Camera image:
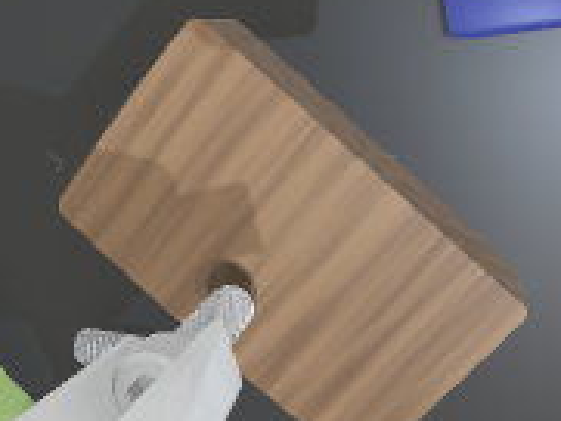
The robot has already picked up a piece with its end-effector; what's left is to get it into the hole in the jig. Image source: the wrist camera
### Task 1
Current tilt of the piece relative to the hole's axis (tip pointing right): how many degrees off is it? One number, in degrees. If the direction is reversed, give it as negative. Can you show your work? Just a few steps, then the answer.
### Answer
Tip at (232, 306)
10 mm back along its center line: (220, 320)
If it were straight, that would be at (220, 321)
The difference has a component of 0.2 px left
At about 3.9 px/mm, that's 0.2 / 3.9 = 0.1 mm
Its back end leans asin(0.1 / 10) = 1° that way, so its tip points right
Answer: 1
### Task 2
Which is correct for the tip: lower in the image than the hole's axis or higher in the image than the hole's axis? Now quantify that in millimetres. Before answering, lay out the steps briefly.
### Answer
Tip at (232, 306), hole at (225, 288)
Gap along the axis ≈ 8.2 mm
Pushed straight in, it lands at (241, 294)
Its miss has a component of 5.6 px down in the image
Scale that way ≈ 3.56 px/mm
Offset = 5.6 / 3.56 = 1.6 mm
Answer: 1.6 mm lower
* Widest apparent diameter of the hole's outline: 50 px
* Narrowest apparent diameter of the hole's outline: 44 px
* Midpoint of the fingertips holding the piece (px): (185, 357)
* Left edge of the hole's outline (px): (202, 288)
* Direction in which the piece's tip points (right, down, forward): [0.06, -0.24, 0.97]
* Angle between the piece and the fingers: 0°
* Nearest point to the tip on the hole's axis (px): (216, 299)
